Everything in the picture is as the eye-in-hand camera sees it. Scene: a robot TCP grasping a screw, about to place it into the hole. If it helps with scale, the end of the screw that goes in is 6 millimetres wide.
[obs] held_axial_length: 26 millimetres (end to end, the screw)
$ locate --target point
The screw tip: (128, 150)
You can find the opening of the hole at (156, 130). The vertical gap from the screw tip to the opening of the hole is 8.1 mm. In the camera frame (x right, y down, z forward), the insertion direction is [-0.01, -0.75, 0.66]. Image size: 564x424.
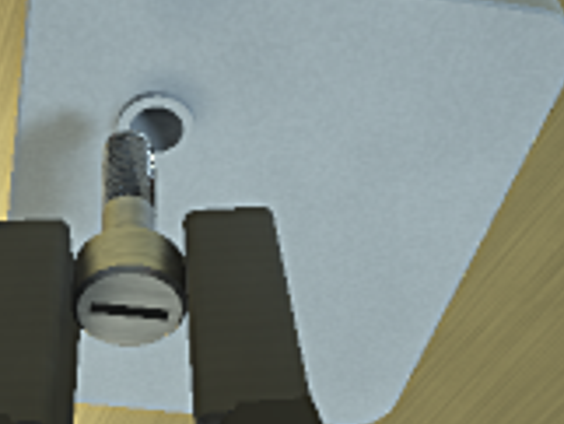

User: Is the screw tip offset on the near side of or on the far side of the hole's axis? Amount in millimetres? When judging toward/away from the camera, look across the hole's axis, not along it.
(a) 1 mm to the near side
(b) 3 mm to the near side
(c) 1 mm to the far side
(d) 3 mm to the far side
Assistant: b
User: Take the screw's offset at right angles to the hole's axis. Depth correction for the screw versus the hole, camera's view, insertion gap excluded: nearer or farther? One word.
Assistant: farther
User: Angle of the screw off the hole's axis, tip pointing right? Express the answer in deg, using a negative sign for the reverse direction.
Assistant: 0
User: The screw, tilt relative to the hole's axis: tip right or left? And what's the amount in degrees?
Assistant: 0°
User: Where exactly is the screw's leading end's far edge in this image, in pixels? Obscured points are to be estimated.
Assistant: (129, 170)
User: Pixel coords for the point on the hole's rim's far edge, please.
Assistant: (156, 152)
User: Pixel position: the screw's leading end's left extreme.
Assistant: (102, 151)
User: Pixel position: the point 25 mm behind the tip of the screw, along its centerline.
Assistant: (129, 306)
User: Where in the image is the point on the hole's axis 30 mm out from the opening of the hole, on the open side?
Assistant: (163, 305)
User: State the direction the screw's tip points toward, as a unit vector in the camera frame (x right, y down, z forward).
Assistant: [0.00, -0.75, 0.66]
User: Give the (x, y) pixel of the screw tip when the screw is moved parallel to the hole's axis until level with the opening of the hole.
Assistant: (127, 108)
